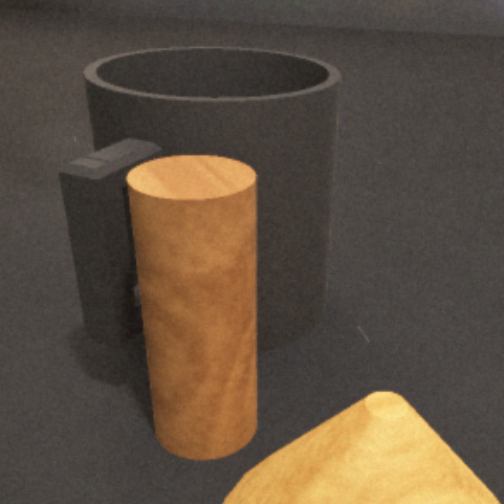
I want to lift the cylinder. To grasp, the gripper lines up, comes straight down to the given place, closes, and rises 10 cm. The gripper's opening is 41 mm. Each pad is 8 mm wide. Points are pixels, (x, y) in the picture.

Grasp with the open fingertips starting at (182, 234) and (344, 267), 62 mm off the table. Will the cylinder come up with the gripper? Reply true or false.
false
